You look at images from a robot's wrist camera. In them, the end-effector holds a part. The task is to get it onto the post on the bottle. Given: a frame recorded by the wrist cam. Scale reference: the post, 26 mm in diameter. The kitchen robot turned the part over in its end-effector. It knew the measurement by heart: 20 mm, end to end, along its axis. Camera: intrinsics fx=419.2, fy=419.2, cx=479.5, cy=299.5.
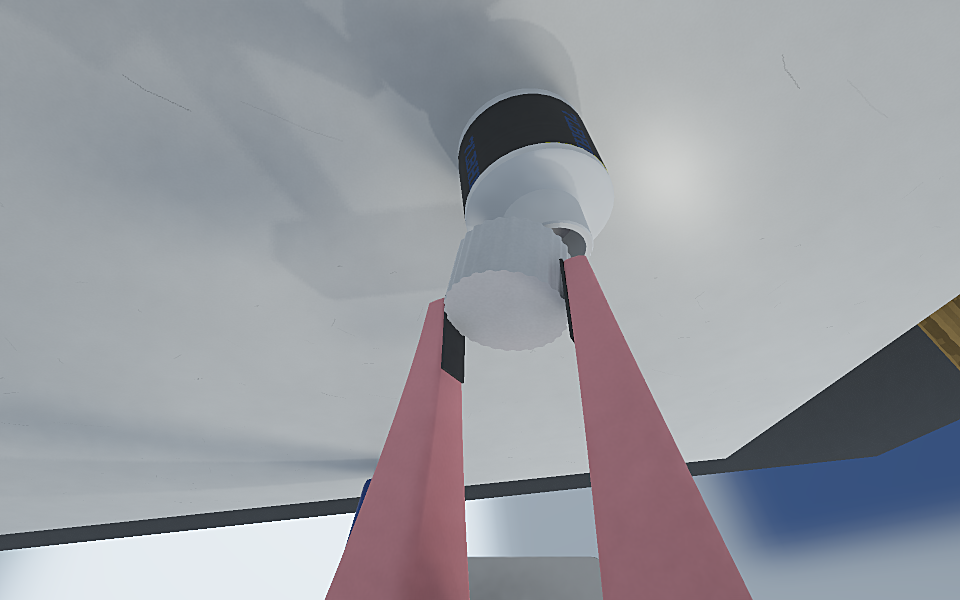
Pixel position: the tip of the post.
(550, 254)
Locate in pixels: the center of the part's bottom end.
(513, 262)
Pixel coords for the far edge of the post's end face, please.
(556, 280)
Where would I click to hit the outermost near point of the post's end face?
(545, 224)
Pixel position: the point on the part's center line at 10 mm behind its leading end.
(509, 287)
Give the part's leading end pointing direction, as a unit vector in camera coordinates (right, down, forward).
[0.15, -0.75, 0.65]
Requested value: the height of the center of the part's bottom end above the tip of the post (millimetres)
4 mm
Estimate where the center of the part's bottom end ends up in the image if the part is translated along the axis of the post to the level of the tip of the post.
(510, 251)
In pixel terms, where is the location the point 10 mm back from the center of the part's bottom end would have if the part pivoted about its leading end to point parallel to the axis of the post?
(518, 288)
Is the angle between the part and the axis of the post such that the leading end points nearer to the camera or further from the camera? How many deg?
further, 6°
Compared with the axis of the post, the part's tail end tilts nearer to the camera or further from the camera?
nearer
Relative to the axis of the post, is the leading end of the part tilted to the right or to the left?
right
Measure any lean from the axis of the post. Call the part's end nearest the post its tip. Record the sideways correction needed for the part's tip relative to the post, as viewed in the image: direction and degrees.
Left, 13°
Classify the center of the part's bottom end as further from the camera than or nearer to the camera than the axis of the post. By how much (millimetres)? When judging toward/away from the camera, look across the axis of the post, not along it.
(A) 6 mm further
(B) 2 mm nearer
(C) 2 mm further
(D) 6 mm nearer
D
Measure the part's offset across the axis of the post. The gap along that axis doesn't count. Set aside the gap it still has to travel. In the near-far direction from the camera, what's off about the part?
It's too near the camera.
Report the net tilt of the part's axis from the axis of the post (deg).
15°
